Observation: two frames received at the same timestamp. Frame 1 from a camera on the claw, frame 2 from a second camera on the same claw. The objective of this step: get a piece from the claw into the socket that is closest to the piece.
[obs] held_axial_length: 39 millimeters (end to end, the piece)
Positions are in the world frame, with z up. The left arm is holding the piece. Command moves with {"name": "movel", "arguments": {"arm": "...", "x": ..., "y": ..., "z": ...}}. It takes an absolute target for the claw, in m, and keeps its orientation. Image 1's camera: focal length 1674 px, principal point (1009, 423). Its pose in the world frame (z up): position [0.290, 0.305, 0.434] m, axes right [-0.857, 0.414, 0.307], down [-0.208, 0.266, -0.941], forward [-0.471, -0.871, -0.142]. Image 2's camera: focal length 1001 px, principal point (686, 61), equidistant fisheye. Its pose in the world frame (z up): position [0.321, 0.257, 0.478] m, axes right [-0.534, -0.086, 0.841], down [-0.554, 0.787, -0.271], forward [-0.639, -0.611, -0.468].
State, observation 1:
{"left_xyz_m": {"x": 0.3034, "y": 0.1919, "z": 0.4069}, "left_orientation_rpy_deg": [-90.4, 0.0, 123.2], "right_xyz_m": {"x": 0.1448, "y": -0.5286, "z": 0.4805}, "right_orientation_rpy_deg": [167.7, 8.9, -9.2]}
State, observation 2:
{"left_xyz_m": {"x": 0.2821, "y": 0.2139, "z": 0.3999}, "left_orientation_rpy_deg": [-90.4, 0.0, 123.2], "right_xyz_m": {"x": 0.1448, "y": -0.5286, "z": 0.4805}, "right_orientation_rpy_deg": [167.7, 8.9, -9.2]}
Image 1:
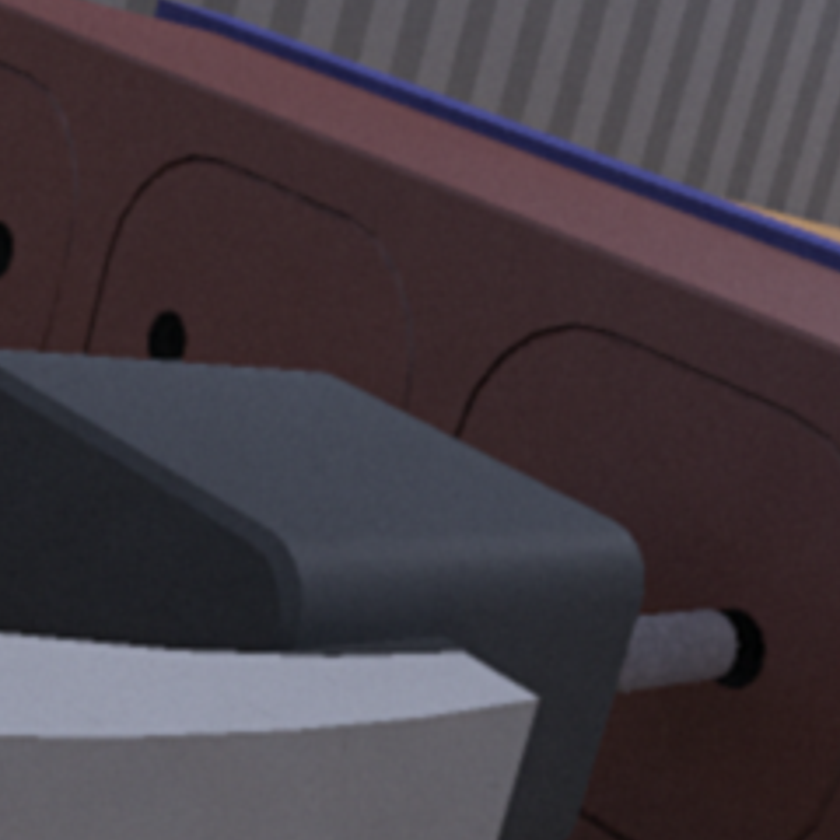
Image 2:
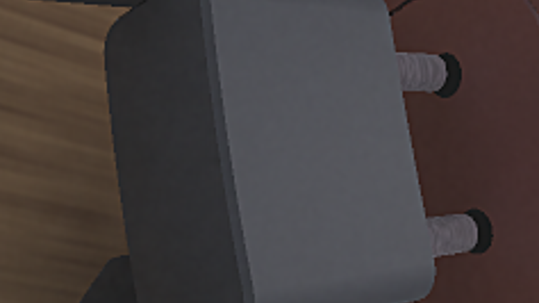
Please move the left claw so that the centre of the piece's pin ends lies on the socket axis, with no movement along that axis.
{"name": "movel", "arguments": {"arm": "left", "x": 0.2821, "y": 0.2140, "z": 0.3994}}

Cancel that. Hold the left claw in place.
{"name": "movel", "arguments": {"arm": "left", "x": 0.2821, "y": 0.2139, "z": 0.3999}}

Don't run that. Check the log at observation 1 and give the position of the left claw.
{"x": 0.3034, "y": 0.1919, "z": 0.4069}
